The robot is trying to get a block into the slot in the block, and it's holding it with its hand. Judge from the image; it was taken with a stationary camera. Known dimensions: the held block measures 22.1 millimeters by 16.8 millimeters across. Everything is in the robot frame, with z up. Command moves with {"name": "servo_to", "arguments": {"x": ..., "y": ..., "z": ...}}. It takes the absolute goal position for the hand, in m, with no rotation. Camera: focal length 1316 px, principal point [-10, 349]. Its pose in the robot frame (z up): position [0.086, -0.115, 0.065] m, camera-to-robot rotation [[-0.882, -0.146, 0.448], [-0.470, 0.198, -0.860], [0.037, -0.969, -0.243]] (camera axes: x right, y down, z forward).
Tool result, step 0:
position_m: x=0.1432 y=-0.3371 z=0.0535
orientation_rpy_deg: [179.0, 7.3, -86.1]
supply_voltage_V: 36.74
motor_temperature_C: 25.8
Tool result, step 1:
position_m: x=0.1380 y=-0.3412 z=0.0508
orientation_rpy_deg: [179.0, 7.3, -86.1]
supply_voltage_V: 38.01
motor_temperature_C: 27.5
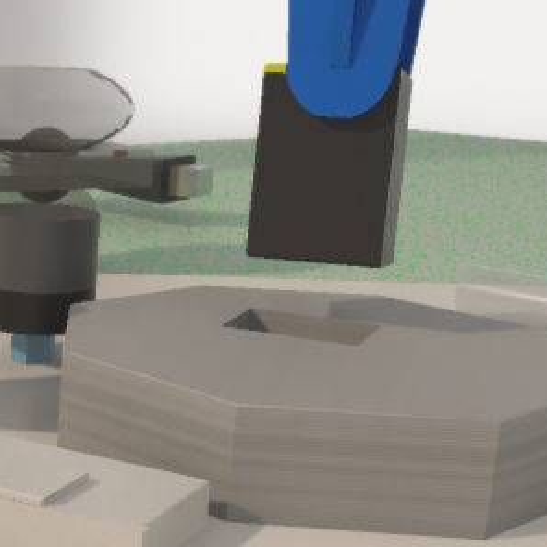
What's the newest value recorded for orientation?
[179.0, 7.3, -86.1]
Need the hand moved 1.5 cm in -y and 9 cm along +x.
{"name": "servo_to", "arguments": {"x": 0.2280, "y": -0.3562, "z": 0.0508}}
